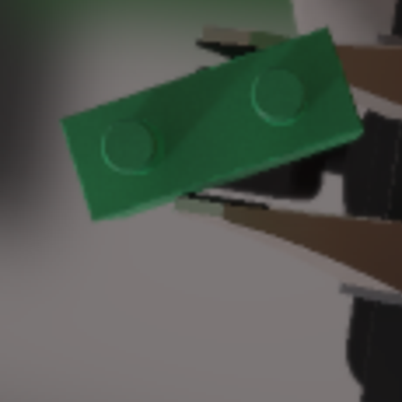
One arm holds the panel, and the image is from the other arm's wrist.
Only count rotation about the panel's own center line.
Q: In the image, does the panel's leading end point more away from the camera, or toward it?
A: Toward

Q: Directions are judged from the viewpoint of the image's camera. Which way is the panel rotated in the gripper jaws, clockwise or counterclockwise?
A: Counterclockwise
